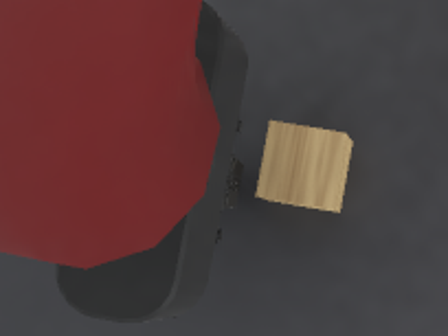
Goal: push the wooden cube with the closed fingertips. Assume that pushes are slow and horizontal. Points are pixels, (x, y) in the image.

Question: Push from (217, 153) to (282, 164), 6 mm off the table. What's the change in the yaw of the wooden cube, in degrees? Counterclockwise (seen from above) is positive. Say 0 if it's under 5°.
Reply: 0
